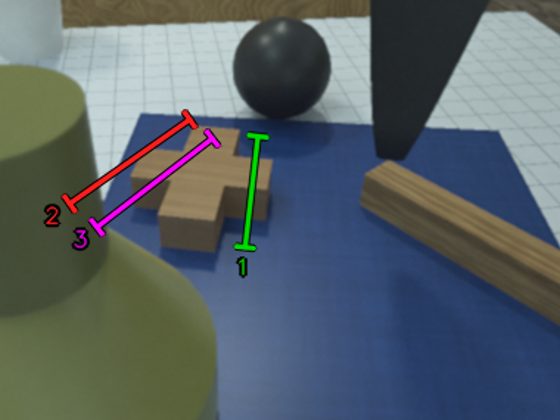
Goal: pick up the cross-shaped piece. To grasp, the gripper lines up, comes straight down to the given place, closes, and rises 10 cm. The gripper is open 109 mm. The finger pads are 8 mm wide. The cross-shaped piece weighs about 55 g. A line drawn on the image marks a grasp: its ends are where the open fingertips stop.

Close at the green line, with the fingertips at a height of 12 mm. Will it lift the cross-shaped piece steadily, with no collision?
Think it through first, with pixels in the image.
Open fingertips: [245, 247] and [257, 136]
Way in: clear.
The fingers overlap it by 10 mm from their tips.
Width at the pads: 29 mm
Once gripped, the pads press on it head-on.
Weight: about 55 g
Center of mass: [203, 183], 29 mm horizontally from the middle of where it's gripped
The pads can hold that.
Answer: Yes.
